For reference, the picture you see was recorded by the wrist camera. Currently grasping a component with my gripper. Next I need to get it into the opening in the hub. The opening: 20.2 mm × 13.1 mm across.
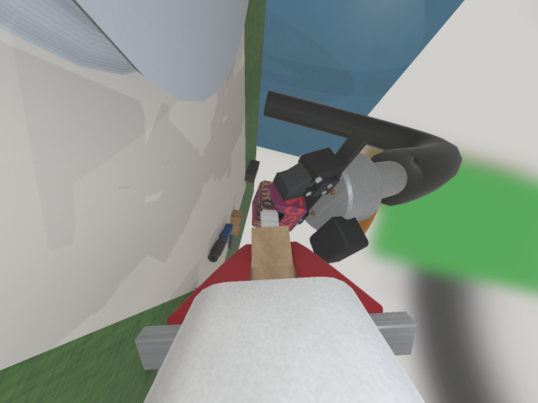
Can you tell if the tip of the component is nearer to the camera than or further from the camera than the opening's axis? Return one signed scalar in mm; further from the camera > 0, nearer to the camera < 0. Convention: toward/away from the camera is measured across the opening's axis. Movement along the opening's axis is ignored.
-5.7
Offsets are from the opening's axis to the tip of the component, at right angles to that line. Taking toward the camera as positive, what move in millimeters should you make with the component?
-5.7 mm
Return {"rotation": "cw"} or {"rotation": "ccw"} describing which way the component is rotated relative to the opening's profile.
{"rotation": "ccw"}
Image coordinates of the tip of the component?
x=269, y=215
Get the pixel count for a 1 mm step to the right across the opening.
1.3
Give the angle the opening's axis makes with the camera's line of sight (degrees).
60
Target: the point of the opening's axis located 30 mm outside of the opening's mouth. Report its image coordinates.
x=275, y=257
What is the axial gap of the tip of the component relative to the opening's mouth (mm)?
0.1
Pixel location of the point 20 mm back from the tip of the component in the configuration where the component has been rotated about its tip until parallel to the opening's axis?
x=270, y=240
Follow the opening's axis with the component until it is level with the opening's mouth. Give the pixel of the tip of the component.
x=269, y=215
